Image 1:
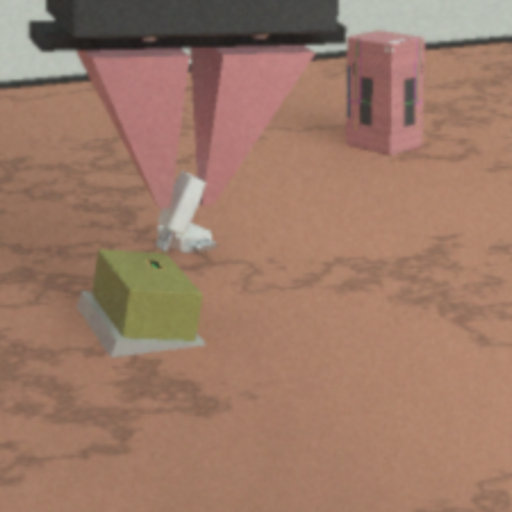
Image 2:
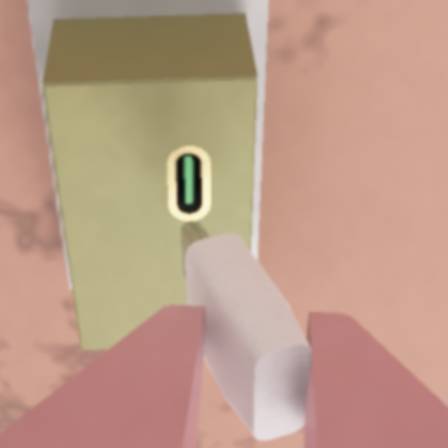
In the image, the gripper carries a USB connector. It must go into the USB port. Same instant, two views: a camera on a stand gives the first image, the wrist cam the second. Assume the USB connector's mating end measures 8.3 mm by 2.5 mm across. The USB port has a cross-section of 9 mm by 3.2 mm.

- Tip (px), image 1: [161, 249]
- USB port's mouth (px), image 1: [155, 264]
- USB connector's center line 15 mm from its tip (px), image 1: [180, 205]
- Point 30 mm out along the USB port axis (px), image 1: [168, 173]
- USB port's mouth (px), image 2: [189, 184]
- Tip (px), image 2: [191, 248]
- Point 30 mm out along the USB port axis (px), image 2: [201, 378]
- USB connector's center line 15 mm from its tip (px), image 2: [241, 329]
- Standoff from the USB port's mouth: 0.7 cm
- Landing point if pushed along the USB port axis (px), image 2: [188, 213]
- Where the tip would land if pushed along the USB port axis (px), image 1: [158, 268]
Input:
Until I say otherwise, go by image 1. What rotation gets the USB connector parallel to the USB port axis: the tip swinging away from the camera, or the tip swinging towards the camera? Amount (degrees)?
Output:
10° away
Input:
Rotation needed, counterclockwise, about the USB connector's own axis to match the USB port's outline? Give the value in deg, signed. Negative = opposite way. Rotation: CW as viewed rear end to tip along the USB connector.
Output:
0
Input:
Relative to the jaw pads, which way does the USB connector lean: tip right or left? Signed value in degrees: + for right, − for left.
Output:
-25
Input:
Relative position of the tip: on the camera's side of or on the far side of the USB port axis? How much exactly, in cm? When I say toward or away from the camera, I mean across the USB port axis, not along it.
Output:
0.4 cm to the camera's side
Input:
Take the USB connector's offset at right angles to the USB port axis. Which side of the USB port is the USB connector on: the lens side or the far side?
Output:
the lens side
